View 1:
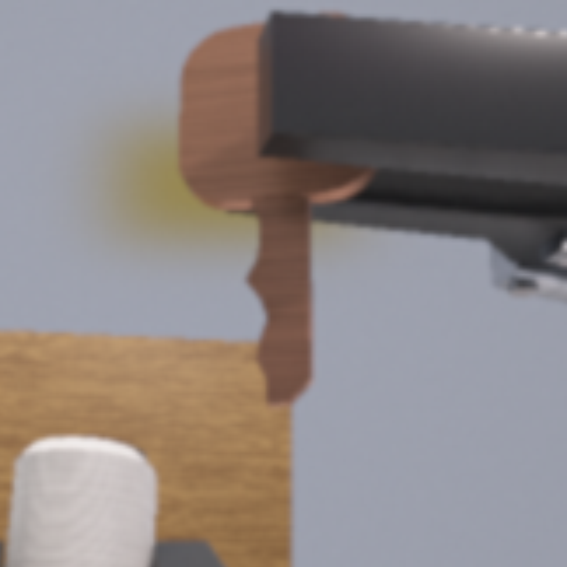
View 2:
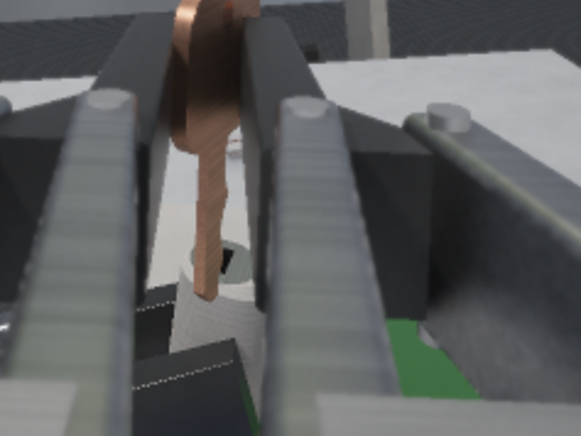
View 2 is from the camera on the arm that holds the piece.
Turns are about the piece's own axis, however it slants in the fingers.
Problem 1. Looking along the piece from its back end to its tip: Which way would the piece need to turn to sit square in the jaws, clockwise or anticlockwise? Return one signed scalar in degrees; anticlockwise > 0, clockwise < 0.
+26
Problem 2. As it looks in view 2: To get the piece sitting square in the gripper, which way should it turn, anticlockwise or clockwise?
Anticlockwise
